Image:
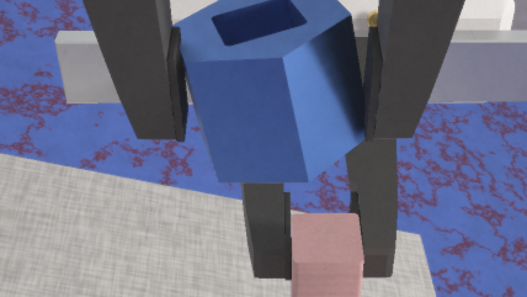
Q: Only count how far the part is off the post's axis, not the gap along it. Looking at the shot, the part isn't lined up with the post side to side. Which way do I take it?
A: Right
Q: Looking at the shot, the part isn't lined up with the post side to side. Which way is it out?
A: Left
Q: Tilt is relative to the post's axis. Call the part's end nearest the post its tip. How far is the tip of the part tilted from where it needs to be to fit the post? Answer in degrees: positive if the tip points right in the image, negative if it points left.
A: +11°
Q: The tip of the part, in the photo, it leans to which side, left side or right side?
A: right
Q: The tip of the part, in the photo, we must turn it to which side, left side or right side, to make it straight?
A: left
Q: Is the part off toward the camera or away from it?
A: away
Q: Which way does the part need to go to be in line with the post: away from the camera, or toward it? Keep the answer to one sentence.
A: It needs to go toward the camera.
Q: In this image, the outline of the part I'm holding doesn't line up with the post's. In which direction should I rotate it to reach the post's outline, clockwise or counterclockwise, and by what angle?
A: Clockwise, 15°.
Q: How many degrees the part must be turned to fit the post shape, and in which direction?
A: 15° clockwise
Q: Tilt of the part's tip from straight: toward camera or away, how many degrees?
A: Toward, 5°
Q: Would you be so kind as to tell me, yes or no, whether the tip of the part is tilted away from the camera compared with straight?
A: No
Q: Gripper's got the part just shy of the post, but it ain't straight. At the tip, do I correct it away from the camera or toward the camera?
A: Away
